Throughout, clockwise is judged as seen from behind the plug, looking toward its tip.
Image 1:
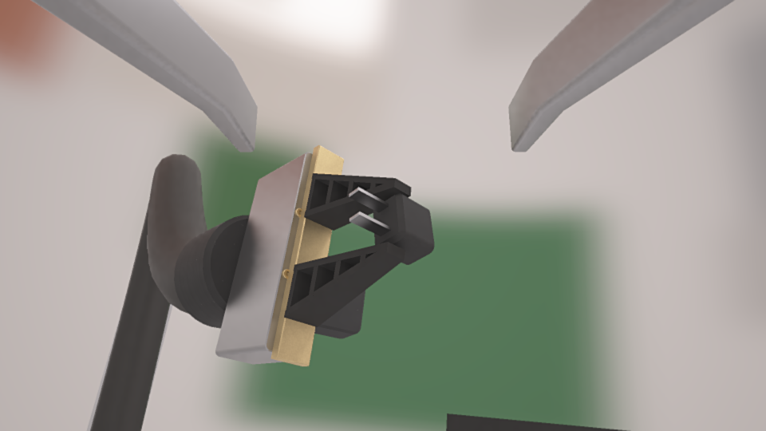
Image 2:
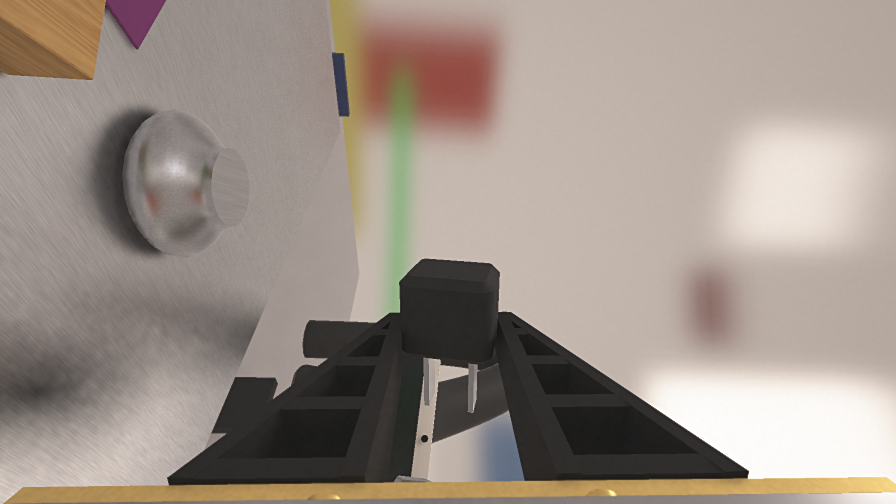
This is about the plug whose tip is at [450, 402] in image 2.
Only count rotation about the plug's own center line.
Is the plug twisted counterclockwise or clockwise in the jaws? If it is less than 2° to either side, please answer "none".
clockwise
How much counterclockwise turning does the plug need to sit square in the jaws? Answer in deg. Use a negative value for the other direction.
14
